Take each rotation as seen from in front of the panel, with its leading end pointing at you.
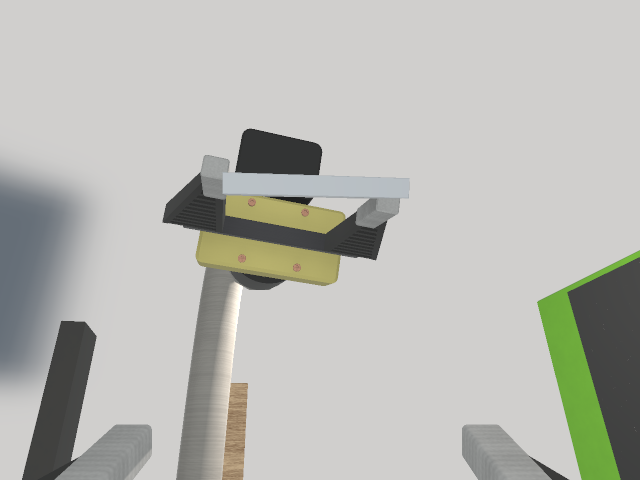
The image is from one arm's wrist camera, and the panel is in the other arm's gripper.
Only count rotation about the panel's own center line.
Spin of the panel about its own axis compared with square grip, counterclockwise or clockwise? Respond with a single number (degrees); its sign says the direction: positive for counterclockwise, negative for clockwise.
10
